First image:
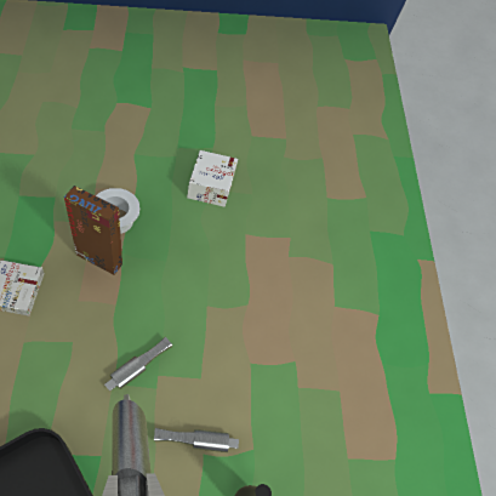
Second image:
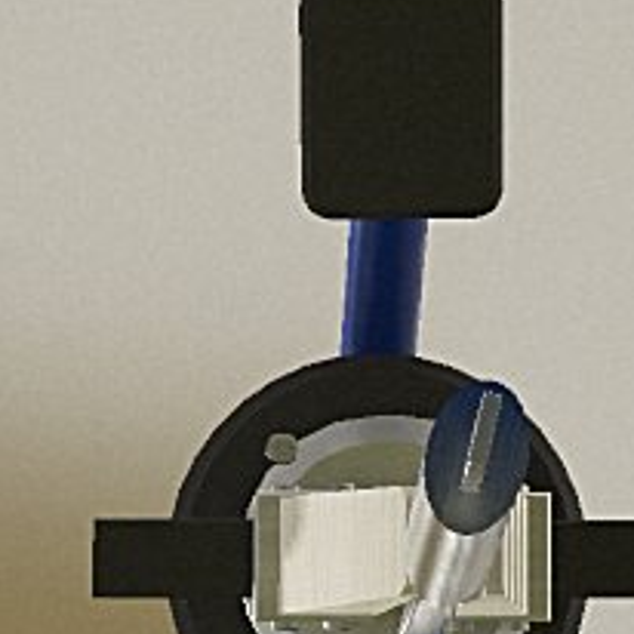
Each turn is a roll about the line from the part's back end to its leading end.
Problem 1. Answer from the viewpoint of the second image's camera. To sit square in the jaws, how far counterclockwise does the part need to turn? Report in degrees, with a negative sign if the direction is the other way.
+14
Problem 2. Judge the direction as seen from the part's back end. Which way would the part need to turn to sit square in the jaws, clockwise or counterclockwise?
clockwise
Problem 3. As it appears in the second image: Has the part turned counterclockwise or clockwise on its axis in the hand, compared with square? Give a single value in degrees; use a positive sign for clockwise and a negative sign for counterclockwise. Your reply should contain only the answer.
+14
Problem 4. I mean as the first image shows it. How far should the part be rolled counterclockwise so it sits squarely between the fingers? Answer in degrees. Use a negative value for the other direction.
-14
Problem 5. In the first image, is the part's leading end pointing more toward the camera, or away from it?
away
